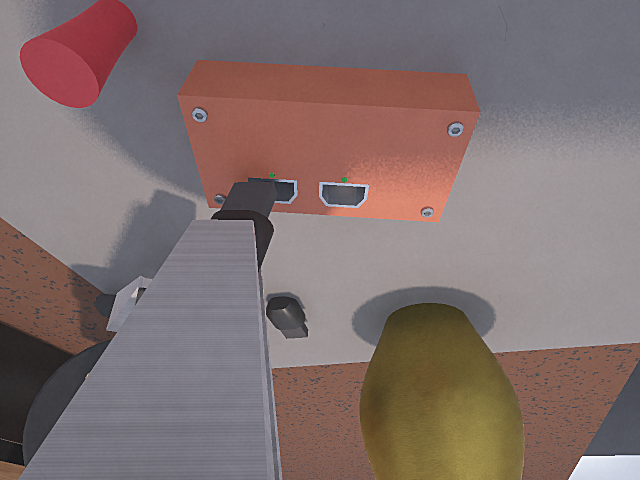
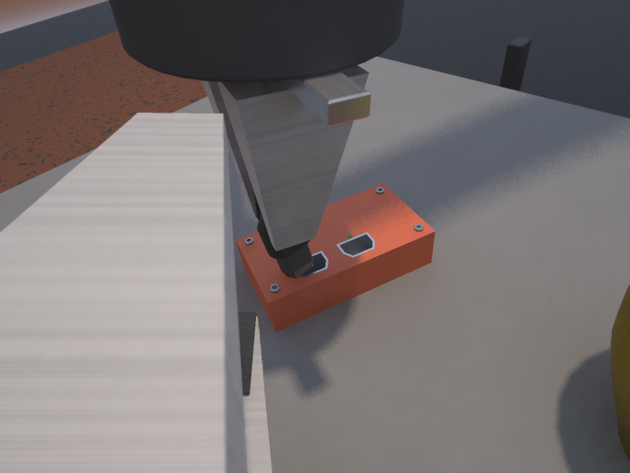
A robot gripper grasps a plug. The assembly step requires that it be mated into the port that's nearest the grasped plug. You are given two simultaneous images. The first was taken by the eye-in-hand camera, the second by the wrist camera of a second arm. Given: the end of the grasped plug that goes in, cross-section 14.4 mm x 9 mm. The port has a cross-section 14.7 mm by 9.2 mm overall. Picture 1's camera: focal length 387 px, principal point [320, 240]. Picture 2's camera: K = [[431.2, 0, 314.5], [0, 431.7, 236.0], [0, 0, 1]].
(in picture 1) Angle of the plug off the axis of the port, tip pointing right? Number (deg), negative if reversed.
+7
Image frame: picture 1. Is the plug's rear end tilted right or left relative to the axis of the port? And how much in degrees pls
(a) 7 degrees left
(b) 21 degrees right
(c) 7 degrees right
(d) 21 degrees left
a
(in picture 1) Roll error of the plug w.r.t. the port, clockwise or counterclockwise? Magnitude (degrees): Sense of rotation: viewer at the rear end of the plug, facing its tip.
12 degrees counterclockwise
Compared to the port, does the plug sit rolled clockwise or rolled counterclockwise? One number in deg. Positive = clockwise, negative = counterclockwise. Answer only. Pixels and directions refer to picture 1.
-12
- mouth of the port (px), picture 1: [273, 191]
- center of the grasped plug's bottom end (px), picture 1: [257, 191]
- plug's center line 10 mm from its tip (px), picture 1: [248, 211]
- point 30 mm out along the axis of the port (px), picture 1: [259, 259]
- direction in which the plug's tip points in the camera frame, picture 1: [0.19, -0.74, 0.65]
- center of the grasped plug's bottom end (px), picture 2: [299, 267]
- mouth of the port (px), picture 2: [310, 265]
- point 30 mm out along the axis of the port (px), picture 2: [302, 214]
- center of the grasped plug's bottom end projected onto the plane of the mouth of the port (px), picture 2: [299, 268]
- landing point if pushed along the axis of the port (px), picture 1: [258, 189]
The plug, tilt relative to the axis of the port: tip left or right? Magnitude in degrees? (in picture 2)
7 degrees right
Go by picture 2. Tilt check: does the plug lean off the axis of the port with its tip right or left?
right
